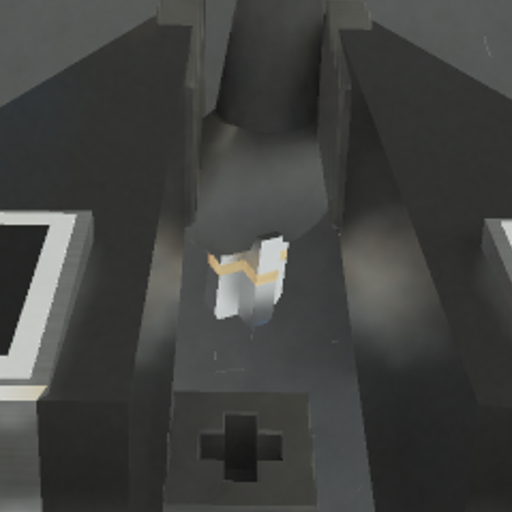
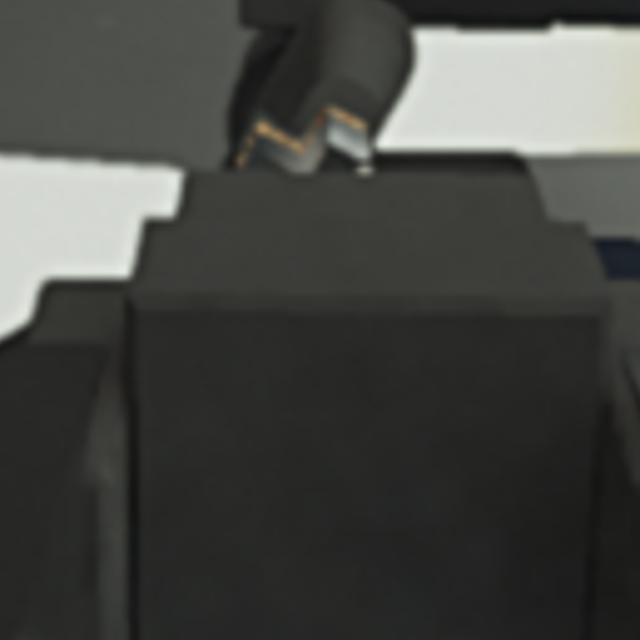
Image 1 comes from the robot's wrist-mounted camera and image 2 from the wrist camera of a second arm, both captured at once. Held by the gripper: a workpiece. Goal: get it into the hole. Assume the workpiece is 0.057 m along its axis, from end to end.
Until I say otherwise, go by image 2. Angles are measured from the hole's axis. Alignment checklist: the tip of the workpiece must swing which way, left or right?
left
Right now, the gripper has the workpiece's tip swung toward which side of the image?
Right
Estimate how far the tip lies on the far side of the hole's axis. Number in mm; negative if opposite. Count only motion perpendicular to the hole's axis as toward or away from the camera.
-1
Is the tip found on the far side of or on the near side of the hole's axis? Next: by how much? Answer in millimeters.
1 mm to the near side
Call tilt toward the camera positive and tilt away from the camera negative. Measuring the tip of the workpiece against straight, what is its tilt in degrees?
+5°
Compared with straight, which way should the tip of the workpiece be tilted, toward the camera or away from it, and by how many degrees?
Away from the camera, 5°
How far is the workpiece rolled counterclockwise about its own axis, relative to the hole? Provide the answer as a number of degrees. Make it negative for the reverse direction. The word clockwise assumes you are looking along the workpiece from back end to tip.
29
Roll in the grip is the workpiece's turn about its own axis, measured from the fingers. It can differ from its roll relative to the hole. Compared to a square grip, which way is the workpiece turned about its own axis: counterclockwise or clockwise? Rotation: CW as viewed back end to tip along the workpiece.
Counterclockwise
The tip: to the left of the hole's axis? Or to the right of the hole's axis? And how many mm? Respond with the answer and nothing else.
2 mm left
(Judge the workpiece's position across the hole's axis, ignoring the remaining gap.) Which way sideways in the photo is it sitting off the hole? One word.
left
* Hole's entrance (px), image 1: (240, 444)
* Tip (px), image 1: (241, 305)
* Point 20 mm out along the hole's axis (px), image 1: (244, 337)
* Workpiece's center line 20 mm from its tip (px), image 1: (257, 184)
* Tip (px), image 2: (315, 205)
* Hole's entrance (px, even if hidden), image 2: (354, 332)
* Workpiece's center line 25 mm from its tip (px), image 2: (303, 132)
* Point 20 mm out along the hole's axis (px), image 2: (349, 228)
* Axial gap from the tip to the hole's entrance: 24 mm
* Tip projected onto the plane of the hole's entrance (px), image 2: (316, 325)
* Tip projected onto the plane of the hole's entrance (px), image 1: (237, 431)
